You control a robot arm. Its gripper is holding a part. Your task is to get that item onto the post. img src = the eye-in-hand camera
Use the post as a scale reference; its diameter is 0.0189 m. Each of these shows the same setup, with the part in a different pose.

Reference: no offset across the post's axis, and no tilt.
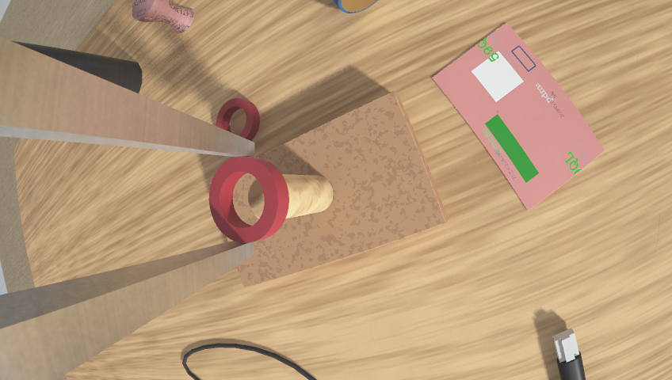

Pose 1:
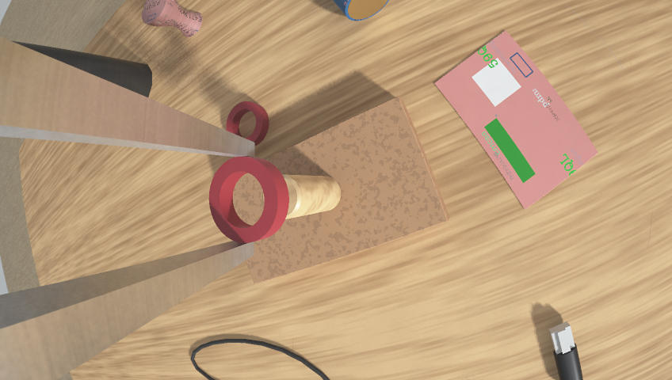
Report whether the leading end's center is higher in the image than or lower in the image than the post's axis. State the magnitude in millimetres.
Higher, 0.2 mm
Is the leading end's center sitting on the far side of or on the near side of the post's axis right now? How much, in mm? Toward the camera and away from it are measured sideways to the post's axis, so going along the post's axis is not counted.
Far side, 0.3 mm
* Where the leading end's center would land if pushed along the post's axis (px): (279,196)

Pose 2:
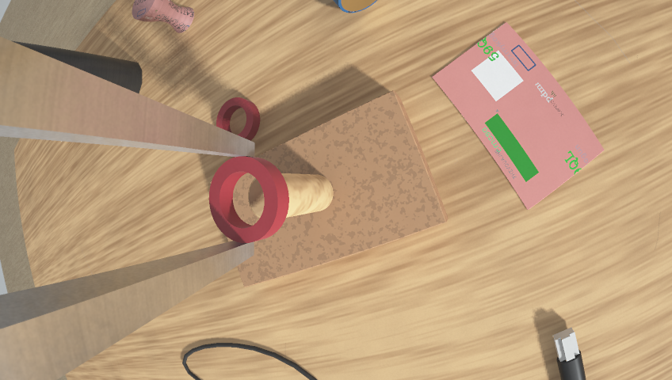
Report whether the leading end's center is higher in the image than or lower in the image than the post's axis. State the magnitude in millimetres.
Lower, 0.4 mm
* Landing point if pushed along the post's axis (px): (265,197)

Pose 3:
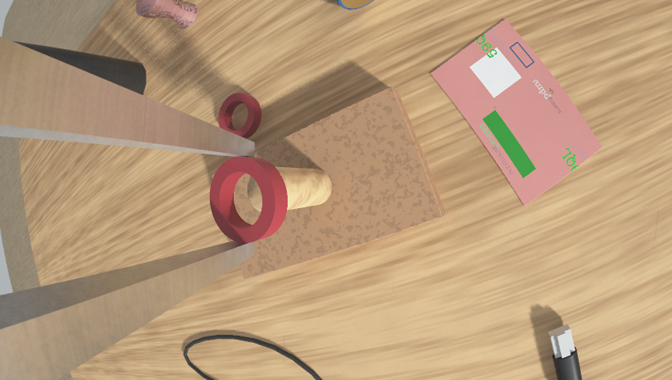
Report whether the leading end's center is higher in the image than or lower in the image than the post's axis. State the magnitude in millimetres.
Lower, 3.0 mm
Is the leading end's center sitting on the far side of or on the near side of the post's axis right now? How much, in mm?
Near side, 2.4 mm
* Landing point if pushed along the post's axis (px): (269,197)

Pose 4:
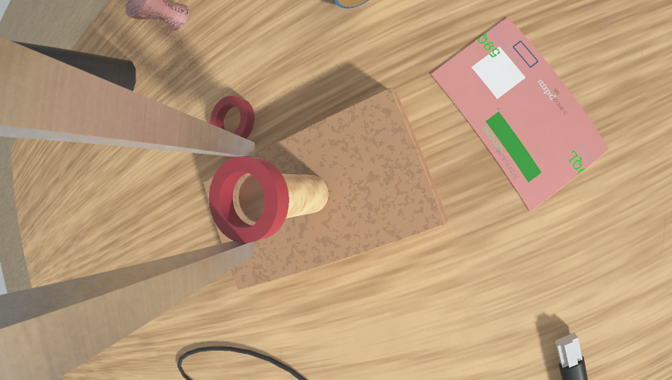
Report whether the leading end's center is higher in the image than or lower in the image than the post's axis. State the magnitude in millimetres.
Lower, 0.2 mm
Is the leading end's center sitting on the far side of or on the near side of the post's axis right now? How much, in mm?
Far side, 0.1 mm
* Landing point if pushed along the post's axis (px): (256,198)

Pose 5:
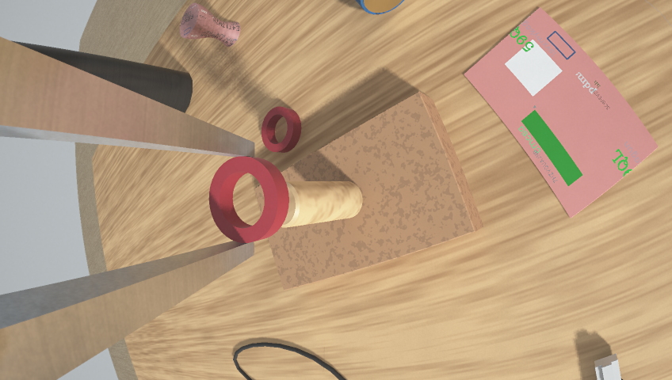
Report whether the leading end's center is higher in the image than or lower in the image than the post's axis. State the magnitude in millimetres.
Higher, 2.8 mm
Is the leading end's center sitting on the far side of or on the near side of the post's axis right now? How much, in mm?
Near side, 1.2 mm
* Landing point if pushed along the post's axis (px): (282,197)

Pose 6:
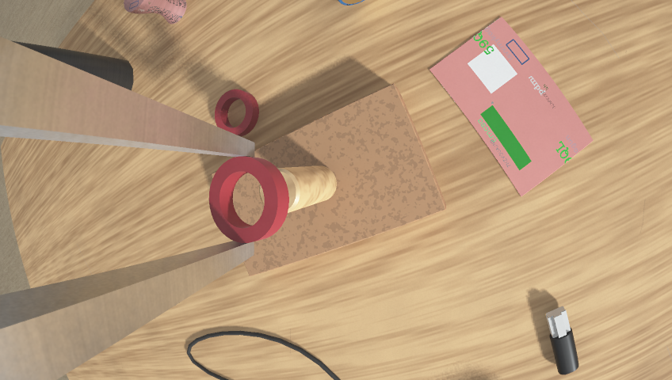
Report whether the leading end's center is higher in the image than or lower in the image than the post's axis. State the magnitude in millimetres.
Lower, 0.9 mm
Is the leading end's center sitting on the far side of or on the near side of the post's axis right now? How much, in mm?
Far side, 2.7 mm
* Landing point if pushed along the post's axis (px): (272,195)
